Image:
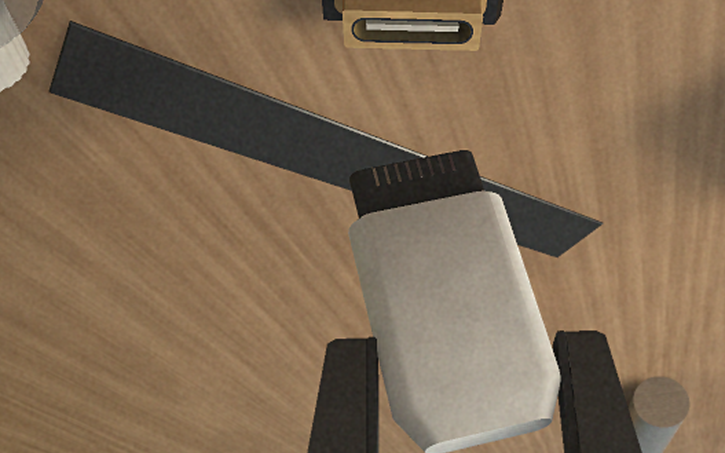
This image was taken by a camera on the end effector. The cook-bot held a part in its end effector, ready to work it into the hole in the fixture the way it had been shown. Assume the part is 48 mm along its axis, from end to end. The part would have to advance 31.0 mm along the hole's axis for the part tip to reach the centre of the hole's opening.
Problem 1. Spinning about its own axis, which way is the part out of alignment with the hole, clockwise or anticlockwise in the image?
It's out anticlockwise.

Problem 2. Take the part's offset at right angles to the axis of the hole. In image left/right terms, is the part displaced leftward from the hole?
Yes

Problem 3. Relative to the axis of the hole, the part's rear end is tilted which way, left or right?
right

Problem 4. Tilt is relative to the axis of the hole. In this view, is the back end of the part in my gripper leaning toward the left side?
No

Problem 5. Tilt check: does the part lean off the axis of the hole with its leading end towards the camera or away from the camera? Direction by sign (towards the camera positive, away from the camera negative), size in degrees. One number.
+1.4

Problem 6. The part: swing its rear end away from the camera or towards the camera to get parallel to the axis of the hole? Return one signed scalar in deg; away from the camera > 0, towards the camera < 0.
-1.4
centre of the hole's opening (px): (412, 31)
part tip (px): (411, 166)
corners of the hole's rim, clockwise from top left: (354, 19), (471, 22), (468, 42), (355, 39)
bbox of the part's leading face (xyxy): [349, 146, 471, 186]
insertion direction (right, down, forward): [-0.04, -0.91, 0.40]
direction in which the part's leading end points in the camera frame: [-0.24, -0.90, 0.37]
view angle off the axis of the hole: 41.4°
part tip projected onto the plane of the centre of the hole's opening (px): (407, 31)
